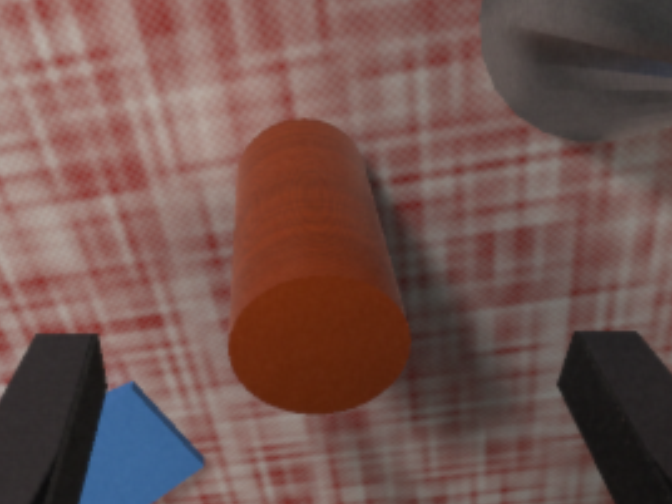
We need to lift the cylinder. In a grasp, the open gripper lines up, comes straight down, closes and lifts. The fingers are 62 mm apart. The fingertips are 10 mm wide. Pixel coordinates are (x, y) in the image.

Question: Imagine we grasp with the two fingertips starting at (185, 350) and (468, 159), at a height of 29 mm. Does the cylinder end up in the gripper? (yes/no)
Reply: yes
